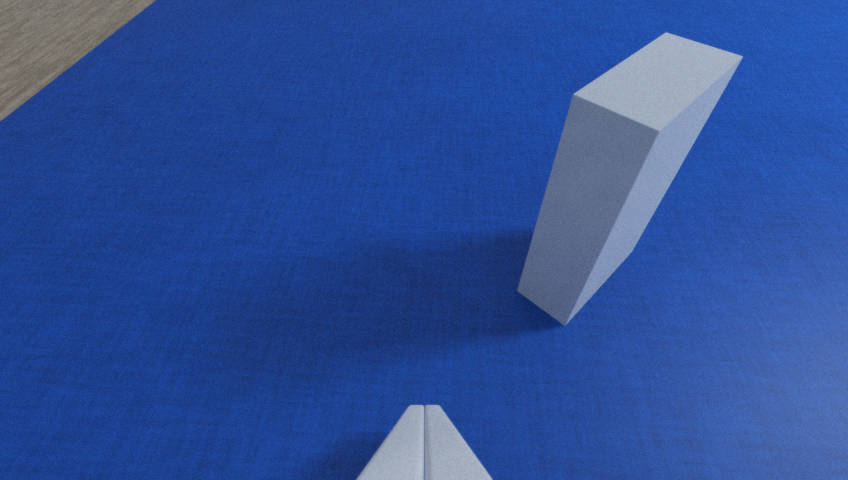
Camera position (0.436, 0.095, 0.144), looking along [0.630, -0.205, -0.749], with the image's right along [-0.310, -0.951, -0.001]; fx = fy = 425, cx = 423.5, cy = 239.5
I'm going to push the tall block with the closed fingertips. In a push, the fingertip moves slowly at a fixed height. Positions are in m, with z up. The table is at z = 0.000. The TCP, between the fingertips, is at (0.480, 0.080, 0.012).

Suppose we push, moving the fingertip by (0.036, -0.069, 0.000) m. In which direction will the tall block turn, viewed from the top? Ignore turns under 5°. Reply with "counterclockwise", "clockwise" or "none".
none

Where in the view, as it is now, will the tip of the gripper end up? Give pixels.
(563, 267)

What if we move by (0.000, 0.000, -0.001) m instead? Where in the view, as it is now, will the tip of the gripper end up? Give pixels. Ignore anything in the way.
(424, 413)

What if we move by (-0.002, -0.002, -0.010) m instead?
(432, 426)

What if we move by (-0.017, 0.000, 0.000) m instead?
(442, 469)

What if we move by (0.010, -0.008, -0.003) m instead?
(437, 379)
